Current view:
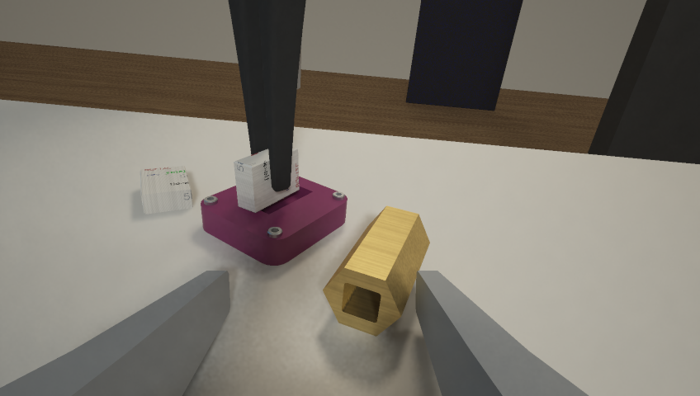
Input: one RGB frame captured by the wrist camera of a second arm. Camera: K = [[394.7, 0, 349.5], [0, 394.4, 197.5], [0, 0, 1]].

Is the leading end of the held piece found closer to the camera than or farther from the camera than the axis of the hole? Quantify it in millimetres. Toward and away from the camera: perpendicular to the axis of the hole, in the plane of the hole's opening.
1.1 mm closer

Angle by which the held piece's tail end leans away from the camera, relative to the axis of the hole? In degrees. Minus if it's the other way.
1.9

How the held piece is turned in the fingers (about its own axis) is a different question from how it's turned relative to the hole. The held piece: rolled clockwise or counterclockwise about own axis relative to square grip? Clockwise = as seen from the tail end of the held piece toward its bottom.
counterclockwise

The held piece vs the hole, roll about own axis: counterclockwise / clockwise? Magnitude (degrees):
1.8 degrees counterclockwise

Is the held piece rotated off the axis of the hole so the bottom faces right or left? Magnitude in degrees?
2.9 degrees right

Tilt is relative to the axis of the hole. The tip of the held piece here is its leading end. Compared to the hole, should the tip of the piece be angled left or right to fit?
Left.
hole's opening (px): [283, 198]
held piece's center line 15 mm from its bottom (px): [268, 169]
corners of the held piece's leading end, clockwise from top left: [239, 207], [283, 185], [297, 190], [255, 213]
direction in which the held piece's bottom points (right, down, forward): [-0.03, 0.90, 0.44]
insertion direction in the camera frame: [-0.09, 0.88, 0.46]
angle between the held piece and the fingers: 3.9 degrees

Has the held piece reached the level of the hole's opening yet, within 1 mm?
yes
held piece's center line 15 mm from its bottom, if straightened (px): [270, 170]
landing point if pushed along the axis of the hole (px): [270, 199]
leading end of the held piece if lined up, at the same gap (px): [283, 197]
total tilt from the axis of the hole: 3.4 degrees
